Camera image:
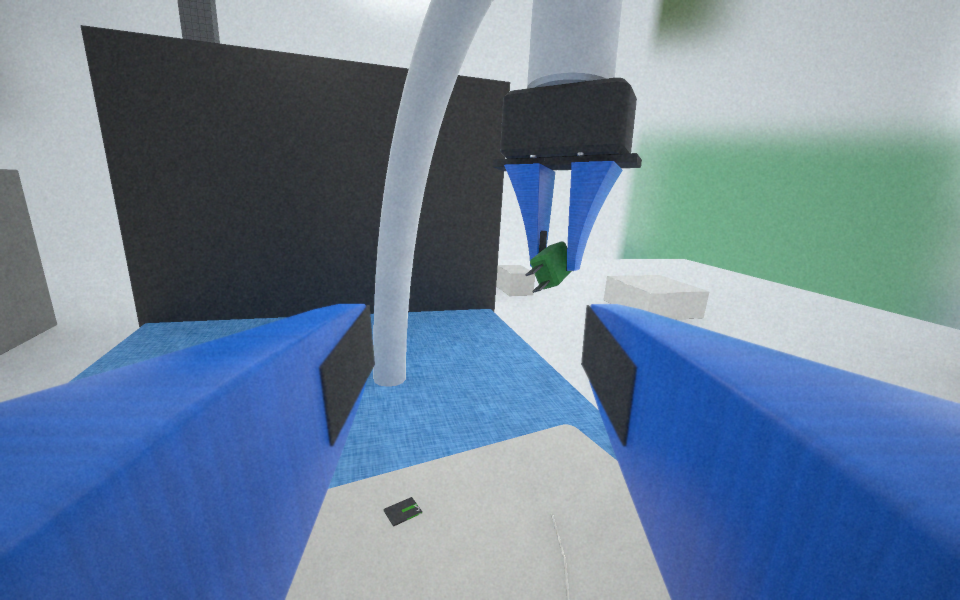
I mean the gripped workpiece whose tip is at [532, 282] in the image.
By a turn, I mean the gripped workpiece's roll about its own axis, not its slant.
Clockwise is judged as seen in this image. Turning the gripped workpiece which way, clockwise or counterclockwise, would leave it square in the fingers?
clockwise

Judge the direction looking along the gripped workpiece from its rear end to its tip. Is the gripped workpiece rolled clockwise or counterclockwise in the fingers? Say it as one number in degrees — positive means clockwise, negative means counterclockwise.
22

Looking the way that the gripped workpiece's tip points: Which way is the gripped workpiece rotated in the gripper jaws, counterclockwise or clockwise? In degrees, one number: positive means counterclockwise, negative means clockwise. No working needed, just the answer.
-22
